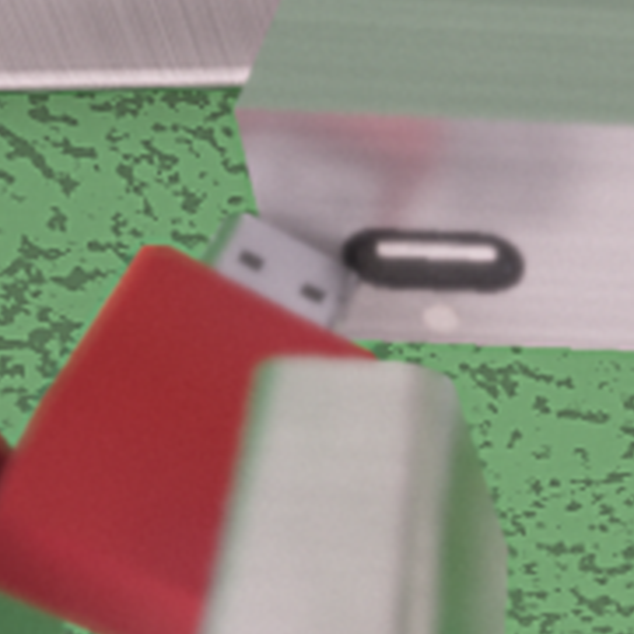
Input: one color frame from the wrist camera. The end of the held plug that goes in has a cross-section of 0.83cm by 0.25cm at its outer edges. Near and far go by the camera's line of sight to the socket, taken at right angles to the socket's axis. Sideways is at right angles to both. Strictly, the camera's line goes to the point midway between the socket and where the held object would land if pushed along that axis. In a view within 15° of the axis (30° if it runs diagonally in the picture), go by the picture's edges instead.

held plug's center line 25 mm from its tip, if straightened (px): (170, 599)
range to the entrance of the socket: 10.5 cm
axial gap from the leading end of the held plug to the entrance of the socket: 1 mm
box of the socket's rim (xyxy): [358, 240, 509, 281]
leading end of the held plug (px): (294, 252)
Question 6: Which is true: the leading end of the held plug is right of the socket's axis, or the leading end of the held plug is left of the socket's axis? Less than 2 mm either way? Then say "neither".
left
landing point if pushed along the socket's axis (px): (296, 246)
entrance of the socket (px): (434, 261)
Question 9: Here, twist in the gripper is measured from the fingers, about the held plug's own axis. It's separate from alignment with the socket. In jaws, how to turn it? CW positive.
-32.0°
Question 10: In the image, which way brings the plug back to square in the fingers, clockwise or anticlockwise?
anticlockwise
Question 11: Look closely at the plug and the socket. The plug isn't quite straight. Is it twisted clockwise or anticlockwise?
clockwise
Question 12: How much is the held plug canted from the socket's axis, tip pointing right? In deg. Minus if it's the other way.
+6.2
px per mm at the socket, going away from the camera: 12.7
